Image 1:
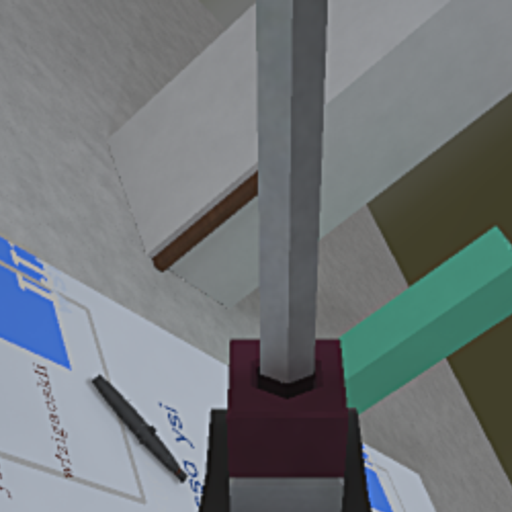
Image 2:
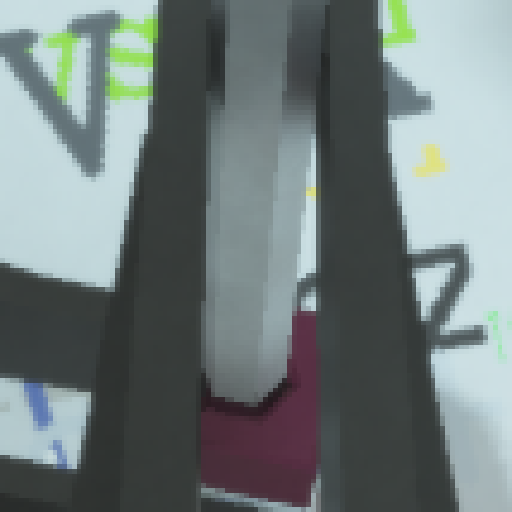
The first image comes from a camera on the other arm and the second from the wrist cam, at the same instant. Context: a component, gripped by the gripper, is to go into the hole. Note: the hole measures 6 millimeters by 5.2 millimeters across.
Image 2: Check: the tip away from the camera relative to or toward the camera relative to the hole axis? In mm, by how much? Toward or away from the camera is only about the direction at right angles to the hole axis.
0 mm
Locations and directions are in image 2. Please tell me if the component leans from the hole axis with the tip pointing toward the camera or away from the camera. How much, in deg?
0 deg
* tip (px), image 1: (286, 367)
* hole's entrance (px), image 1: (286, 373)
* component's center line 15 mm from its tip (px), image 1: (288, 206)
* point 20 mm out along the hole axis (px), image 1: (290, 149)
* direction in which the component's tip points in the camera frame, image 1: [-0.01, 0.71, 0.71]
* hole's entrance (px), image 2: (242, 371)
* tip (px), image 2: (242, 367)
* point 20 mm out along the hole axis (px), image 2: (253, 224)
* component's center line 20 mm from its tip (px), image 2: (253, 218)
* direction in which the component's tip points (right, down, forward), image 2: [-0.05, 0.46, 0.88]
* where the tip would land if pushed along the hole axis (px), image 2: (242, 371)
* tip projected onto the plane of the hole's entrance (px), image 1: (286, 373)
